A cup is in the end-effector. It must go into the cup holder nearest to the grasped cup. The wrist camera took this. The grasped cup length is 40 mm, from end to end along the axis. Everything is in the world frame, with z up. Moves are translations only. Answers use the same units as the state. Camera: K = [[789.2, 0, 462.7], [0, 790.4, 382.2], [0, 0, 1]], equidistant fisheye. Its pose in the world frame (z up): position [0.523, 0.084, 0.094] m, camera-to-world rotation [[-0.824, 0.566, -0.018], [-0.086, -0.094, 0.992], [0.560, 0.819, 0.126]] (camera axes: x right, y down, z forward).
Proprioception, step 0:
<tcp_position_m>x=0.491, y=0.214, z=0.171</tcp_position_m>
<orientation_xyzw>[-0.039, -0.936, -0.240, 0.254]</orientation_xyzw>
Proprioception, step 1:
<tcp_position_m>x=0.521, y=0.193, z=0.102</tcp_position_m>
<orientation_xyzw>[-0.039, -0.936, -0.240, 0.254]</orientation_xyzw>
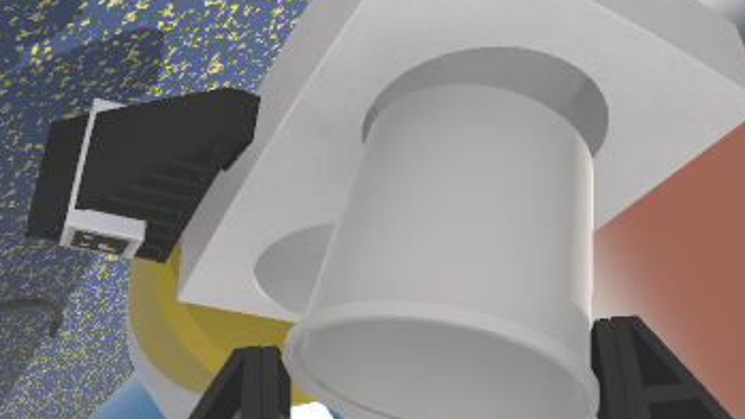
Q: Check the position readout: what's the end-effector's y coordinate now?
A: 0.193
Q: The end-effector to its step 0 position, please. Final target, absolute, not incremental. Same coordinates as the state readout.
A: x=0.491, y=0.214, z=0.171
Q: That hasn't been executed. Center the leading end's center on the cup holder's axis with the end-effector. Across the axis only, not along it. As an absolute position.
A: x=0.519, y=0.191, z=0.102
